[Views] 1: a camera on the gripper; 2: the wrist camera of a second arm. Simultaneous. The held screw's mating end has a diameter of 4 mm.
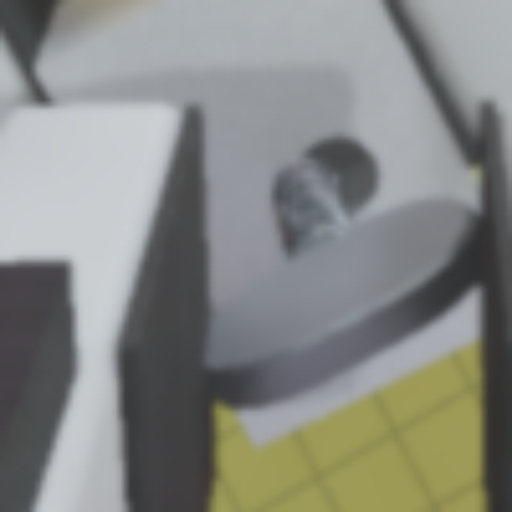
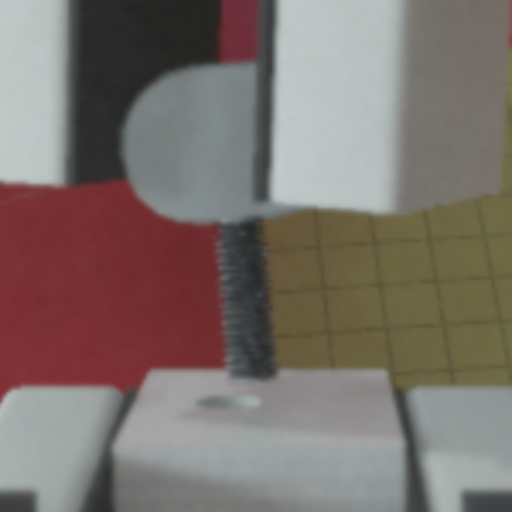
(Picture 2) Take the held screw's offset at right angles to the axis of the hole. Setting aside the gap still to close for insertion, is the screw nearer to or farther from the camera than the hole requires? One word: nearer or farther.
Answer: nearer
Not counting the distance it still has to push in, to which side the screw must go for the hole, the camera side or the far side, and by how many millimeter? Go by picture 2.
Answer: To the far side, 1 mm.
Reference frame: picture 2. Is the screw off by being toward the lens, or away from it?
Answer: Toward the lens, 1 mm.
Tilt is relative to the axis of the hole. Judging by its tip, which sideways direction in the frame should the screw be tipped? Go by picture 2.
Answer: Left
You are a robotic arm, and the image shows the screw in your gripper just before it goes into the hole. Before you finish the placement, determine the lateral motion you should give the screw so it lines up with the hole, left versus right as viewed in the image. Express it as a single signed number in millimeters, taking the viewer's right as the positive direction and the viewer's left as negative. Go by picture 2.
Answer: -2 mm
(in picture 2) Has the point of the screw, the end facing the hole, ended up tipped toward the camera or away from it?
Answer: Toward the camera
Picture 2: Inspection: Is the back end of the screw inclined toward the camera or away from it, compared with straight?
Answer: The back end is inclined 3° away from the camera.
